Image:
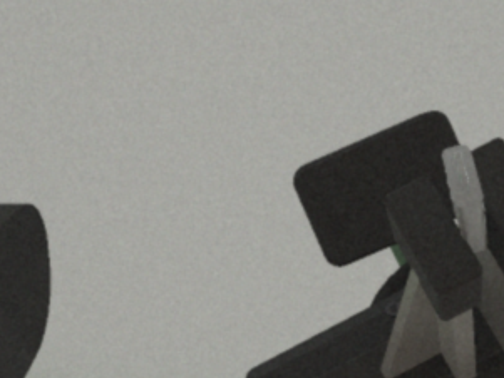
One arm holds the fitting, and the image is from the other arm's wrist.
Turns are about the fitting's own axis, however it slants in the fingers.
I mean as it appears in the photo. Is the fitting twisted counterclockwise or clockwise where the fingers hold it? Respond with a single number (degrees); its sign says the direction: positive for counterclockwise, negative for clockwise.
-15.8
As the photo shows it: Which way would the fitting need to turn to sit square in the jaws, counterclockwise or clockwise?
counterclockwise
